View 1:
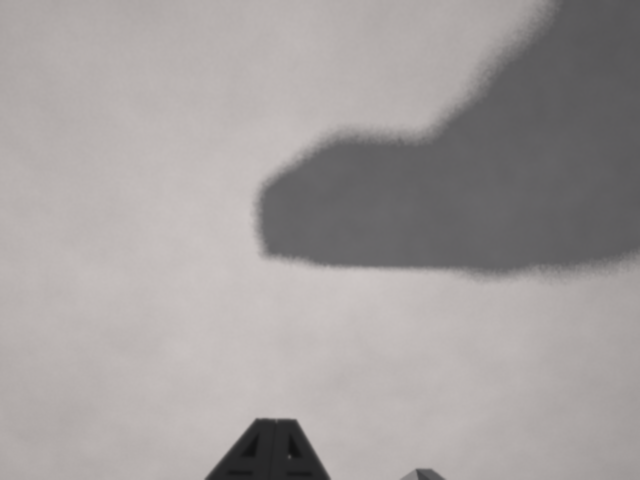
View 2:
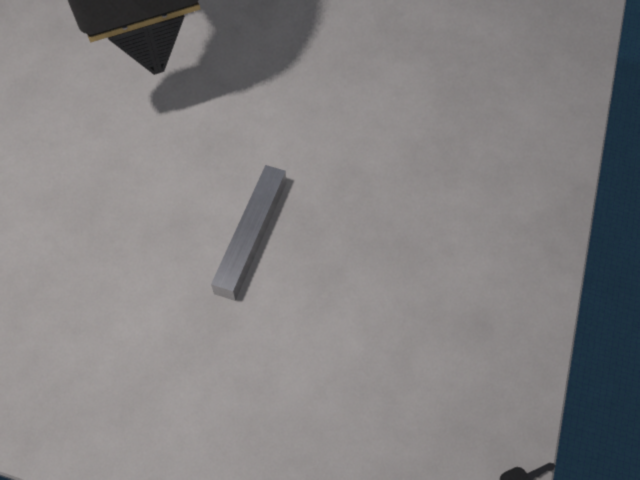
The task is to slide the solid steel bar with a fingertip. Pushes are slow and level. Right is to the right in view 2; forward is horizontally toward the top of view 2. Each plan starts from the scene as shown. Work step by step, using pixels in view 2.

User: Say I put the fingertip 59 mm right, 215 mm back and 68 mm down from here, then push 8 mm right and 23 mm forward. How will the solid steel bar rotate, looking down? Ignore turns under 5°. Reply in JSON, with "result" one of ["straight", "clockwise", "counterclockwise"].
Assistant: Center of mass: (250, 230)
Path: (215, 316) to (225, 292)
The line of the push goes through the center of mass.
That leaves almost no lever to turn it.
Answer: {"result": "straight"}

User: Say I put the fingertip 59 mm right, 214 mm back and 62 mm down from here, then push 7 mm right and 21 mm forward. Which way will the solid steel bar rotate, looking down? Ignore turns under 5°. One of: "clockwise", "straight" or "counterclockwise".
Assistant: Center of mass: (250, 230)
Path: (214, 311) to (224, 289)
The line of the push goes through the center of mass.
That leaves almost no lever to turn it.
Answer: straight

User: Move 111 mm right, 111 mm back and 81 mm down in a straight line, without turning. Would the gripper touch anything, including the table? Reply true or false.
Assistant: Path of the gripper's tip: (158, 71) to (279, 219)
Height above the table: 72 mm to -9 mm
After 133 mm, a finger hits the solid steel bar at (259, 178).
Answer: true
